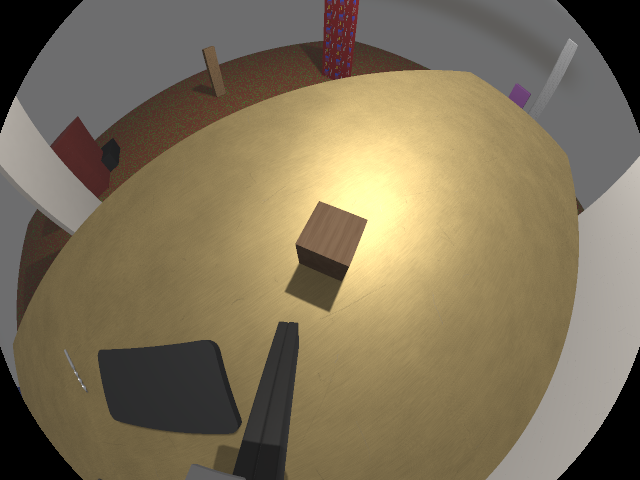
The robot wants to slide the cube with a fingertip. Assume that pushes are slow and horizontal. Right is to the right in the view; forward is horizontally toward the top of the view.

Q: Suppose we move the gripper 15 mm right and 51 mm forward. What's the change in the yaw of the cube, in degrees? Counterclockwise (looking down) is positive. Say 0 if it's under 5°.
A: -17
